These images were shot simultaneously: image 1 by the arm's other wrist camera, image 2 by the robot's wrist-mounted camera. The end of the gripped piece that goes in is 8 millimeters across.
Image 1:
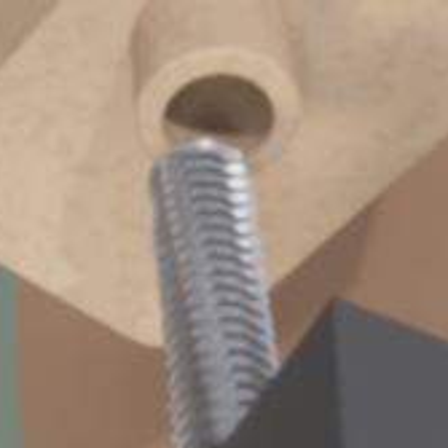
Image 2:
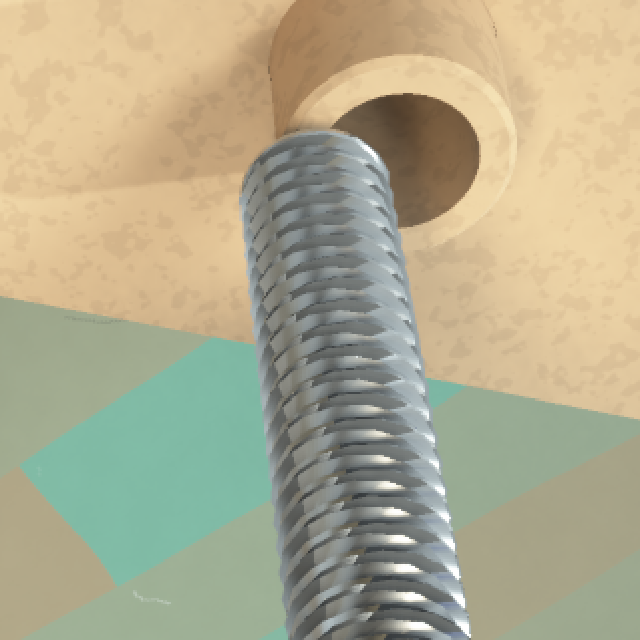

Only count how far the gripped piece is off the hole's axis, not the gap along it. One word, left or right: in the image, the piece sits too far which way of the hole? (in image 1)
left
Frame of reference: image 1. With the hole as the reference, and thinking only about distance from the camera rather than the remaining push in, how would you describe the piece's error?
Further from the camera than the target
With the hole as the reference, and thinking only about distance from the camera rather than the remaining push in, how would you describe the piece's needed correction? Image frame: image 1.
Closer to the camera
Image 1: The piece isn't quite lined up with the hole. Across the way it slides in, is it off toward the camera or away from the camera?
away
